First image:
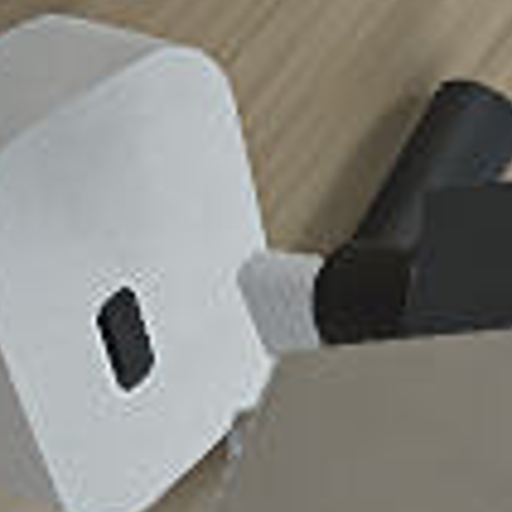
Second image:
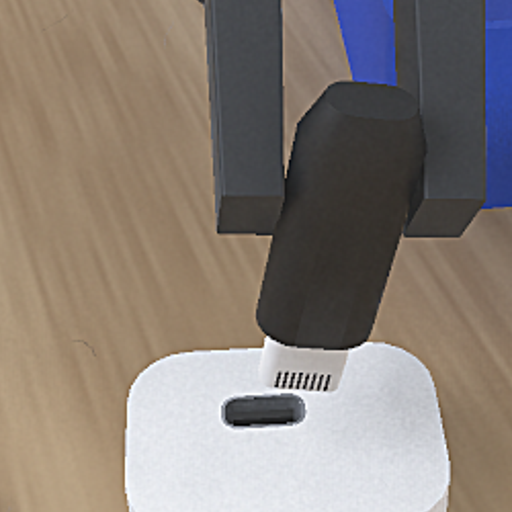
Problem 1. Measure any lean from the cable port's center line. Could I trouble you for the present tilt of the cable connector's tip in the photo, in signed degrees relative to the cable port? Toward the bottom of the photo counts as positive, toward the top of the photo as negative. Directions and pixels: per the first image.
+7°

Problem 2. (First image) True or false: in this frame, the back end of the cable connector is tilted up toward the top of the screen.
True

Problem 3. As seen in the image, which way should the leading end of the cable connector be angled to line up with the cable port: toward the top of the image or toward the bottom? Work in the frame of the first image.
top

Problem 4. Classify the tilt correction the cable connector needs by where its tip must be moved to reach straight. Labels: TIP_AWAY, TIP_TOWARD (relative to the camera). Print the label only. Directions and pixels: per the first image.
TIP_TOWARD

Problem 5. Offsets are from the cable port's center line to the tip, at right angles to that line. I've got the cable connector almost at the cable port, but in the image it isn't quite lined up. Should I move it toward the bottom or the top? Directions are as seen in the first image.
bottom

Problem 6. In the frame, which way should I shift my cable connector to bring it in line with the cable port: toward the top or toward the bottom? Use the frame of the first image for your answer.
bottom
